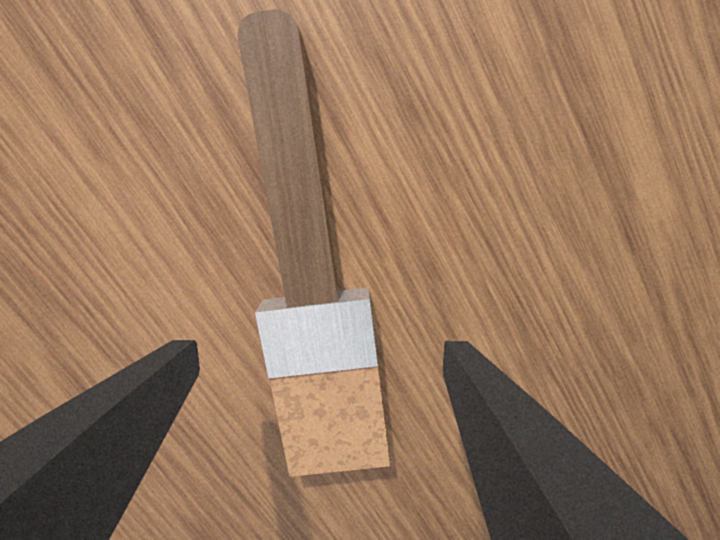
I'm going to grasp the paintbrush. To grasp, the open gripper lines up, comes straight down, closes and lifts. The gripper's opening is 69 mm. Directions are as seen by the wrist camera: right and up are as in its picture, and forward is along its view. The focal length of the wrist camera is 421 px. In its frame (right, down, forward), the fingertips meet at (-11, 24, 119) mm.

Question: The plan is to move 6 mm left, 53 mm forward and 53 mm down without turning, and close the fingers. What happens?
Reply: It's held firmly, and lifts cleanly.
